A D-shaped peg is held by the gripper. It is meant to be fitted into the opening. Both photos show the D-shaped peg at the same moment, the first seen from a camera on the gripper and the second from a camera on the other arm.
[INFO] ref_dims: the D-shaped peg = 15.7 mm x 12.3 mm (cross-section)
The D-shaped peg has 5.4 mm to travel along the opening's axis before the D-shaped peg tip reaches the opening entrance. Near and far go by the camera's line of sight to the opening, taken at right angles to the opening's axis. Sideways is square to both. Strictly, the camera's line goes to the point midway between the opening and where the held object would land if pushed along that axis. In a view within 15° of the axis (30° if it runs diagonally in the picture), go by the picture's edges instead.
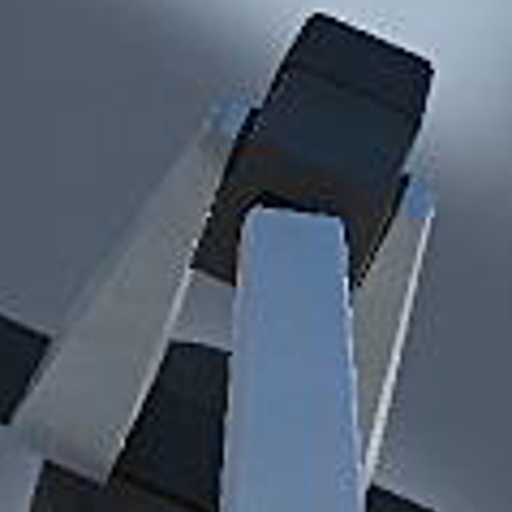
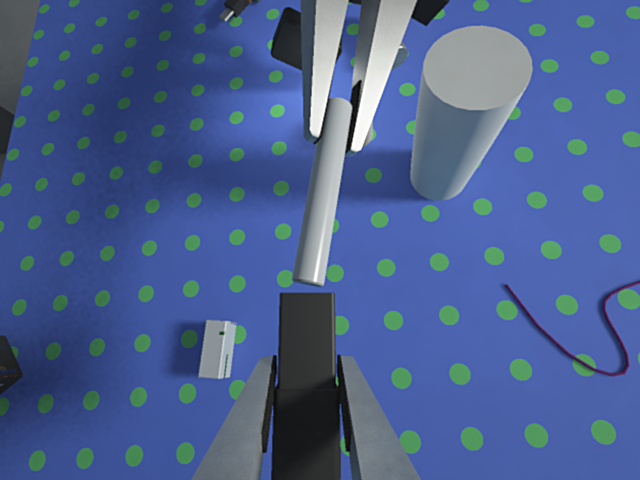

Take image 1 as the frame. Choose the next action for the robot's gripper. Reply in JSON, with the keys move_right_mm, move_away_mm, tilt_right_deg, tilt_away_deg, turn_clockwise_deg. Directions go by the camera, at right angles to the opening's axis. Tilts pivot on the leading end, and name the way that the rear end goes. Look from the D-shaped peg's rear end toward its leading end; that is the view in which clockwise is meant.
{"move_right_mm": -0.1, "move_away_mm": 2.1, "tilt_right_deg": -9, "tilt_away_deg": 0, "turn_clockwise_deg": 14}

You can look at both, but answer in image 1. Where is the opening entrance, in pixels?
(292, 235)

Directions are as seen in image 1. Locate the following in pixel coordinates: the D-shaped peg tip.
(292, 236)

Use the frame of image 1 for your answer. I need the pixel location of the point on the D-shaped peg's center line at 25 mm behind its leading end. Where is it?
(292, 318)

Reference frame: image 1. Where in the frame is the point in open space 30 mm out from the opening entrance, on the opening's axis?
(258, 318)

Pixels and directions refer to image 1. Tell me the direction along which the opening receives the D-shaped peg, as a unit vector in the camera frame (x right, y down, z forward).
[0.15, -0.24, 0.96]

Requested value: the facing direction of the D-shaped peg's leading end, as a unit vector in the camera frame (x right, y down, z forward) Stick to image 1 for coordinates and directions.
[0.00, -0.30, 0.95]

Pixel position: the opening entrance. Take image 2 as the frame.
(307, 294)

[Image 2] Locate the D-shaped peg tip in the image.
(307, 284)

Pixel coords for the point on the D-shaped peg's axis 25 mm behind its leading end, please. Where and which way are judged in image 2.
(315, 234)

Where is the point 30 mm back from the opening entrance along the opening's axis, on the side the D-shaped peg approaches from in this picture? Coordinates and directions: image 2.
(307, 233)

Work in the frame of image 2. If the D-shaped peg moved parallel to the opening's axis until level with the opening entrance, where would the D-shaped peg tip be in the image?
(307, 295)

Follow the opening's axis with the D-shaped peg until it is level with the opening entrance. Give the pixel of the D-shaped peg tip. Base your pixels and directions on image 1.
(297, 223)
